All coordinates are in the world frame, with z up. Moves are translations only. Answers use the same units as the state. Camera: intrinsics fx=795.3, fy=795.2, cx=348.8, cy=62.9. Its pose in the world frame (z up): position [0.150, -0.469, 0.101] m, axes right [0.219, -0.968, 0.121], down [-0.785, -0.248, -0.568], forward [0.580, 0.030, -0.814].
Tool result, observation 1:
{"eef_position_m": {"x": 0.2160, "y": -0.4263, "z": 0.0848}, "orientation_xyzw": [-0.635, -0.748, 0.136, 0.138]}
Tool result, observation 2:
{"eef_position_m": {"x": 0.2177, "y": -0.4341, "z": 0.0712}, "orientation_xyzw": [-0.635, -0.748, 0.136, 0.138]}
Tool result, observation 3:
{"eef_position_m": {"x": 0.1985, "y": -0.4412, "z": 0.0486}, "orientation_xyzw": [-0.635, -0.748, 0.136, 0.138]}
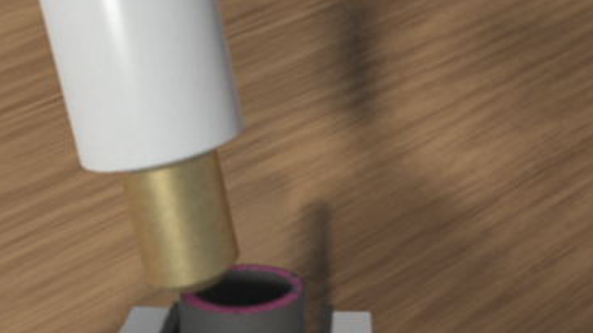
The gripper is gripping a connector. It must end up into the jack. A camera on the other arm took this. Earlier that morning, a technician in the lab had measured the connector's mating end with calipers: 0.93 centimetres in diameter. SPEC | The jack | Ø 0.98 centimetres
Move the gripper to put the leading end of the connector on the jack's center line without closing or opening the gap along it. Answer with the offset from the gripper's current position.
{"x": 0.0007, "y": -0.0046, "z": 0.0008}
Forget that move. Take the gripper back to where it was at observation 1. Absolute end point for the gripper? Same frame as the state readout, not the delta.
{"x": 0.2160, "y": -0.4263, "z": 0.0848}
